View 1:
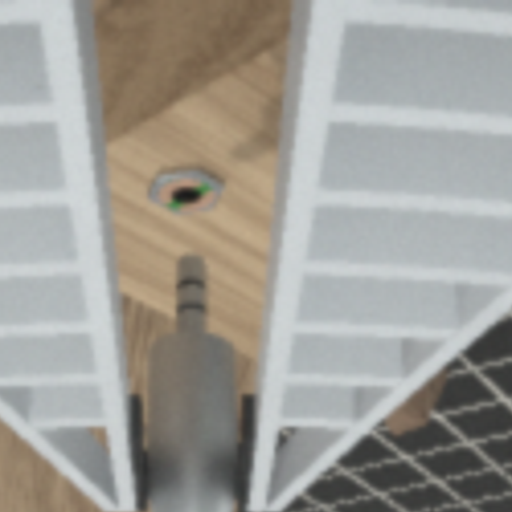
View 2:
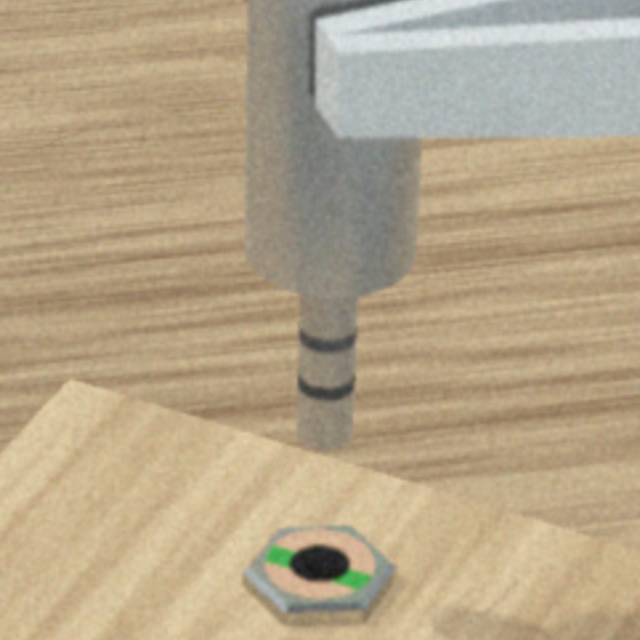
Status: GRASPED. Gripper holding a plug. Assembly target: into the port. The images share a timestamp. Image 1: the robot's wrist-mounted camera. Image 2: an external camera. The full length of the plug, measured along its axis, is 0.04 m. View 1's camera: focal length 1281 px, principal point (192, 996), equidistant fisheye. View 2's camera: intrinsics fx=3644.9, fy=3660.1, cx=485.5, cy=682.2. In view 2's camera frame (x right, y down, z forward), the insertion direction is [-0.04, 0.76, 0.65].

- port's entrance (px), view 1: (186, 195)
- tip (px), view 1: (191, 259)
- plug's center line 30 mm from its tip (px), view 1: (192, 471)
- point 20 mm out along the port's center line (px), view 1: (186, 324)
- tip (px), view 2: (324, 439)
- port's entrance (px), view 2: (319, 564)
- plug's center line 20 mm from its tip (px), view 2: (333, 162)
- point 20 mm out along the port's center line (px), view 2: (323, 303)
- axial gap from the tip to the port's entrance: 10.2 mm
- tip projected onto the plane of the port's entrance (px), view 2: (322, 569)
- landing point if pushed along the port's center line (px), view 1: (191, 195)
